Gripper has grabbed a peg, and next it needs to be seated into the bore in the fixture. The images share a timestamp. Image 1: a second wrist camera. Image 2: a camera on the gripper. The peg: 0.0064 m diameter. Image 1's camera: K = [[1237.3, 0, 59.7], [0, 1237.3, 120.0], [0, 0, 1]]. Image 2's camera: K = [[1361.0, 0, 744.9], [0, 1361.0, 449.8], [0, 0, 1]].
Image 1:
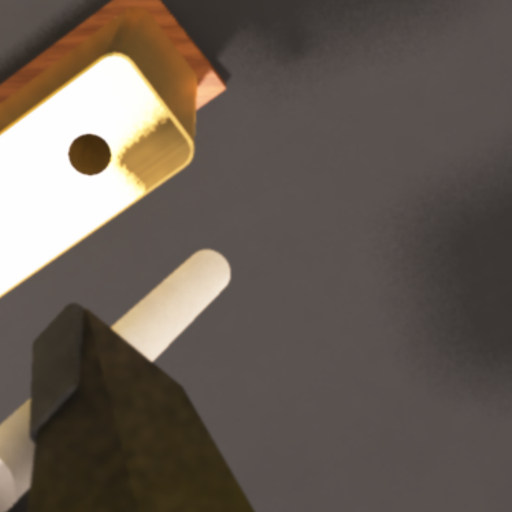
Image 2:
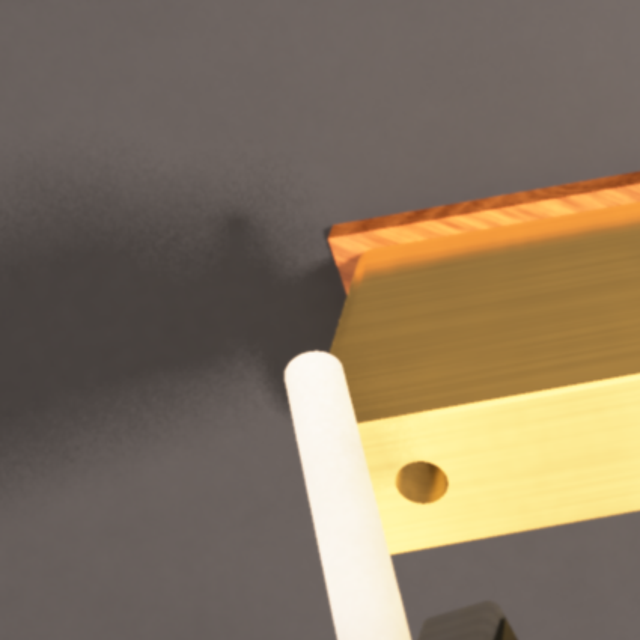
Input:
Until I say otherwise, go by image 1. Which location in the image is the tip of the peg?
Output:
(208, 271)
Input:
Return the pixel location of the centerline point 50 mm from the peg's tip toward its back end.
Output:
(68, 404)
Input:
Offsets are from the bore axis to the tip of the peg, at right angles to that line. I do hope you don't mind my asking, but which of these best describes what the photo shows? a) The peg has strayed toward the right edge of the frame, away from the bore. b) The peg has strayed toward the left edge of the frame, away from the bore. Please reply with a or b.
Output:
a
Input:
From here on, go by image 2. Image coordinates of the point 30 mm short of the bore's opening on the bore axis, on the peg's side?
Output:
(397, 634)
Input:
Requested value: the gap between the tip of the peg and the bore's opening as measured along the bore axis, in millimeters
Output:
8.8 mm
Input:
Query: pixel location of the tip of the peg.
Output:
(314, 374)
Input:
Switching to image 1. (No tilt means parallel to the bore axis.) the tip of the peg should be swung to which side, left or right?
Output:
left
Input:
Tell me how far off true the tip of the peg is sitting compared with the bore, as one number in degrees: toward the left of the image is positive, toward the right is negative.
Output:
-18°
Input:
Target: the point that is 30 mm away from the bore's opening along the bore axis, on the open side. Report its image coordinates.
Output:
(67, 211)
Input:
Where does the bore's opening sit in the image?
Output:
(89, 154)
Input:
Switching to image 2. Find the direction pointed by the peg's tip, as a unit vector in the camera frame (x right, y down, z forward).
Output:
[-0.35, -0.64, 0.68]
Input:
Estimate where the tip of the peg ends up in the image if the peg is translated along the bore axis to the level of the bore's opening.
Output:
(325, 338)
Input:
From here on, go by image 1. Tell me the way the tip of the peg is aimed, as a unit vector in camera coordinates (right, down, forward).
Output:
[0.41, -0.18, 0.89]
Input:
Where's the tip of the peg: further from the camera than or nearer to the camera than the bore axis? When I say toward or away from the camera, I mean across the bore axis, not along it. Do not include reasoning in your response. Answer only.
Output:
further
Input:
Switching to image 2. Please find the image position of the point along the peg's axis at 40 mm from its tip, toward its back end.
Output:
(371, 628)
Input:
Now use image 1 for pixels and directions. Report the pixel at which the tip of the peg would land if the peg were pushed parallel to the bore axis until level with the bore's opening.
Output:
(208, 251)
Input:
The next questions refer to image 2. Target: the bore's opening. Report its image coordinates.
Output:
(421, 482)
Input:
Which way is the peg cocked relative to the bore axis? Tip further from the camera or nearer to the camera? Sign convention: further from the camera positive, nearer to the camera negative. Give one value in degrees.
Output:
-4
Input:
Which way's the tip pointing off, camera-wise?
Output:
Toward the camera.
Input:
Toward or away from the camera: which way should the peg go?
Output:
Away from the camera
